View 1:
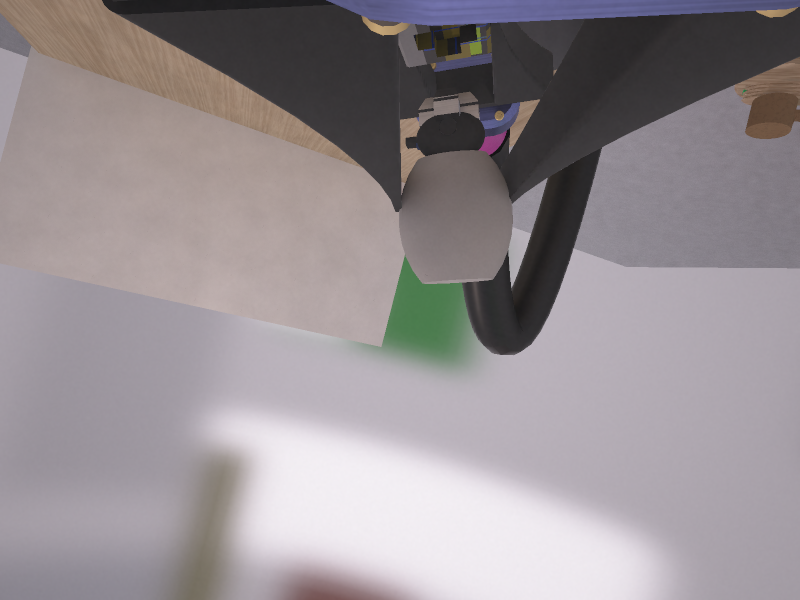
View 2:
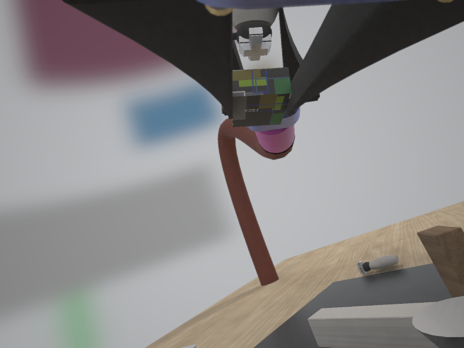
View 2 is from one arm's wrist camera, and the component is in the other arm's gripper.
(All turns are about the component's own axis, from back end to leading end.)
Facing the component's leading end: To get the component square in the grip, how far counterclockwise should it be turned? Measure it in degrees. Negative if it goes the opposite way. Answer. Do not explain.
12
